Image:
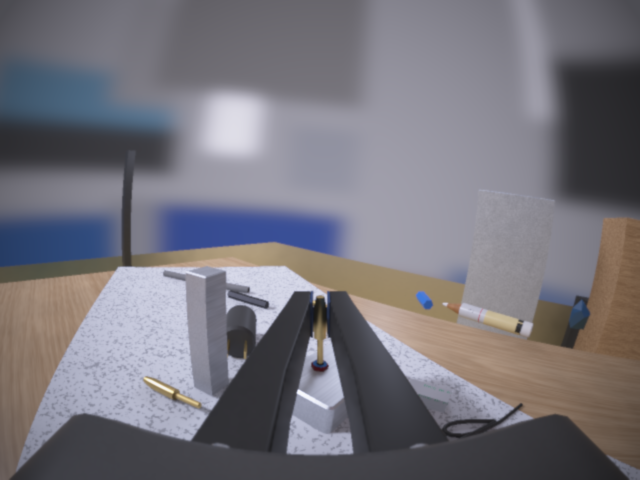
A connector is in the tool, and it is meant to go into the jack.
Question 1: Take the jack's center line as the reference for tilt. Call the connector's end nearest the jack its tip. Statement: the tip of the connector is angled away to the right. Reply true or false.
true
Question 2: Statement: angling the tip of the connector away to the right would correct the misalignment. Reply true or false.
false
